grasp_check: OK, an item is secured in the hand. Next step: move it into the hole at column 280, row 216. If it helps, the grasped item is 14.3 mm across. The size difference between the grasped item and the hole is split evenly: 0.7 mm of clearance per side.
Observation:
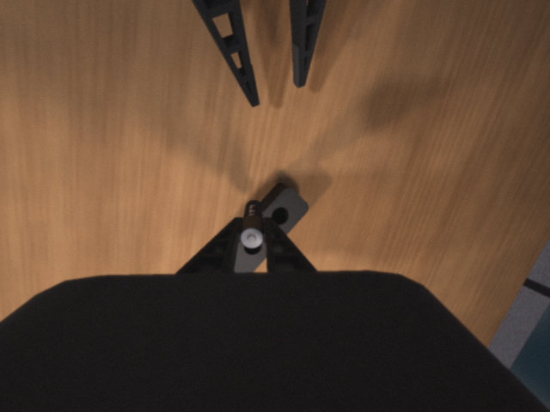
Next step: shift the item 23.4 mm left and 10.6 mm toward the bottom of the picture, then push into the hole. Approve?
Not yet. That move goes the wrong way. Swing the item's rear end 15° right and 2° toward the top of the picture, pivoting on its tip. Shift the item 23.4 mm right and 10.6 mm toward the bottom of the picture. Then push it straight in.
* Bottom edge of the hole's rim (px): (280,224)
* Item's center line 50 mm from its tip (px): (251,238)
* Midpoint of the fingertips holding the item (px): (253,221)
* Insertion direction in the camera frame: [-0.32, -0.30, 0.90]
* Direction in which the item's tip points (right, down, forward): [-0.06, -0.35, 0.93]
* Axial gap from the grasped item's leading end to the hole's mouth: 1.8 mm
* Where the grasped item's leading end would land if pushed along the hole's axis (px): (253,207)
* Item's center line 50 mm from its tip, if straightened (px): (273,233)
